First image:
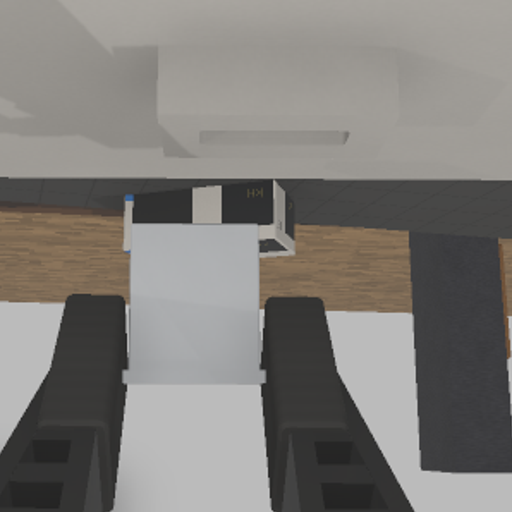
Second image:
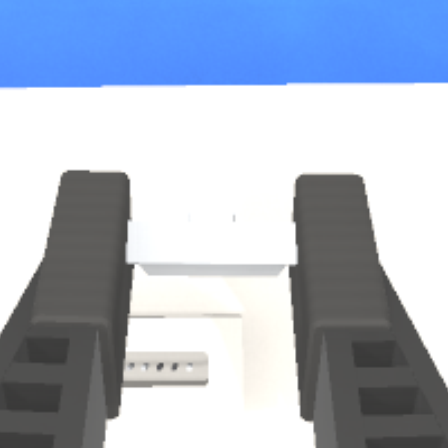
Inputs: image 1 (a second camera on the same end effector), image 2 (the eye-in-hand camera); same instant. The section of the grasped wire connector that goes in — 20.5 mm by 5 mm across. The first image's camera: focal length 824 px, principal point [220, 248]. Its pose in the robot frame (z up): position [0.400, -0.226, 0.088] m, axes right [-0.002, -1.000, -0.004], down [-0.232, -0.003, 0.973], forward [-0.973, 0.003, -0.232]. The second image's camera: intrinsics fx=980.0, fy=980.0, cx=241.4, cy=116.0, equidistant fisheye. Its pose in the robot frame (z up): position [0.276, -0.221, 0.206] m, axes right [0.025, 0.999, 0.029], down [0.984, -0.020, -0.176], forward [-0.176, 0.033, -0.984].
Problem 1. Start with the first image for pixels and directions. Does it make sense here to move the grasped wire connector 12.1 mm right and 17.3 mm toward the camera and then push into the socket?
Not yet. Tilt the grasped wire connector's rear end 4° toward the camera, pivoting on its leading end. Then make that move, and slide it straight in.
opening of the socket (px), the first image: [273, 138]
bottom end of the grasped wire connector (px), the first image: [194, 225]
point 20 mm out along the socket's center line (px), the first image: [275, 273]
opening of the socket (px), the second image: [142, 369]
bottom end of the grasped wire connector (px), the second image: [213, 260]
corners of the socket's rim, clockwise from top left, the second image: [78, 351], [207, 351], [208, 386], [78, 386]
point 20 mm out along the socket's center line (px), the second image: [132, 380]
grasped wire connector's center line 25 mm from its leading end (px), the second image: [211, 242]
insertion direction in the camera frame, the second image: [-0.03, 0.18, 0.98]
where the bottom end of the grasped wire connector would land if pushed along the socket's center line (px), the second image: [213, 262]
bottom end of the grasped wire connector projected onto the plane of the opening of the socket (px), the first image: [195, 176]
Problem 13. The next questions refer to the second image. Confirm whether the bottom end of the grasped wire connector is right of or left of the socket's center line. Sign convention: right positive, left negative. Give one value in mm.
11.4
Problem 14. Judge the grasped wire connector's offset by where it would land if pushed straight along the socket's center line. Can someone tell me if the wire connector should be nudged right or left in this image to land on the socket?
It should be nudged left.
